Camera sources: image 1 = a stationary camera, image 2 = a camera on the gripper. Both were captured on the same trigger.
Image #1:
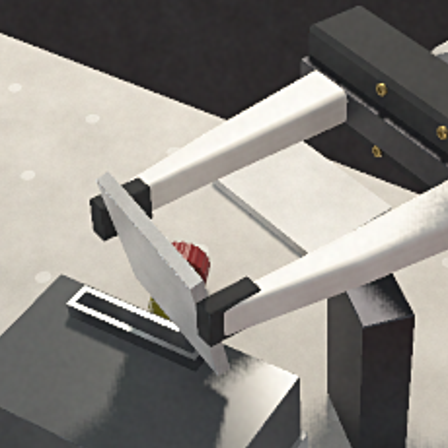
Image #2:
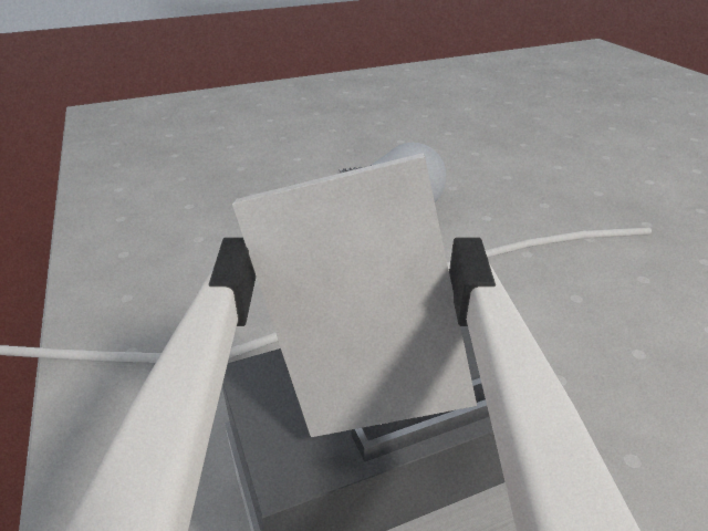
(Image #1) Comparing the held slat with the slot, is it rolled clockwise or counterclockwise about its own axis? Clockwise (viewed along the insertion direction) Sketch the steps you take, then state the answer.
Across its leading end, its midline runs from (176, 326) to (187, 318)
Matched to the slot, that would run from (178, 328) to (185, 316)
So it's rolled about 22° clockwise
Answer: clockwise
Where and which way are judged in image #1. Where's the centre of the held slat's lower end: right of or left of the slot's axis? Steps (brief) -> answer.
Leading end at (182, 322), slot at (138, 321)
Gap along the axis ≈ 6.8 mm
Pushed straight in, it lands at (183, 334)
Its miss has a component of 43.4 px right
Scale that way ≈ 2.66 px/mm
Offset = 43.4 / 2.66 = 16.3 mm
Answer: right
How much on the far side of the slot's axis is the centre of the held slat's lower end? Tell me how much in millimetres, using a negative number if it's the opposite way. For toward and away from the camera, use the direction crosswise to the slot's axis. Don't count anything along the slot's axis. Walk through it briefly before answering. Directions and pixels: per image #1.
Image #1: leading end at (182, 322), slot at (138, 321)
Image #2: leading end at (392, 417), slot at (438, 406)
Let g be the gap along the axis, d the offset away from image #1's camera, and s the offset to the right in image #1
s ≈ 16.3 mm
In image #1 it looks -2.6 mm out along the axis: 0.68 g + 0.73 d - 0.02 s = -2.6
In image #2 it looks -13.8 mm across the axis (right is positive): 0.96 d - 0.29 s = -13.8
Solving: g = 6.8 mm, d = -9.5 mm
Answer: -9.5
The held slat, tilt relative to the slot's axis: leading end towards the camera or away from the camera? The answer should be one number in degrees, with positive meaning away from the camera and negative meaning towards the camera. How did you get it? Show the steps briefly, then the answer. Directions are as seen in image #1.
Leading end at (182, 322)
50 mm back along its center line: (161, 265)
If it were straight, that would be at (172, 225)
The difference has a component of 32.4 px towards the camera
At about 2.01 px/mm, that's 32.4 / 2.01 = 16.1 mm
Its tail end leans asin(16.1 / 50) = 19° that way, so its leading end points away from the camera
Answer: 19
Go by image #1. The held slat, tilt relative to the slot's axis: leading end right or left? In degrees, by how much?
right, 6°
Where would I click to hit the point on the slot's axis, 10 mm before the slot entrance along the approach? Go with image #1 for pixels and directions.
(135, 303)
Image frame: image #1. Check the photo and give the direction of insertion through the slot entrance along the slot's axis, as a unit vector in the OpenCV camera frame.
[0.01, 0.72, 0.69]
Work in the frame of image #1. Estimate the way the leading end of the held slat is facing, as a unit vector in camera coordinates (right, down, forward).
[0.06, 0.45, 0.89]
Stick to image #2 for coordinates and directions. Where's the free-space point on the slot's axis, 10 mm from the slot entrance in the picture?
(440, 386)
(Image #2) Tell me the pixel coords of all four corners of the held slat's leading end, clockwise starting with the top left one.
(312, 427), (474, 396), (477, 406), (311, 437)
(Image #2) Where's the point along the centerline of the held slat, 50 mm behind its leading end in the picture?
(352, 273)
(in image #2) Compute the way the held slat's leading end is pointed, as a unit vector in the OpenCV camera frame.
[0.25, 0.91, 0.34]
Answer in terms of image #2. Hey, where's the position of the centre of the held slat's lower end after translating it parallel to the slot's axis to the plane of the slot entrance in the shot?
(391, 431)
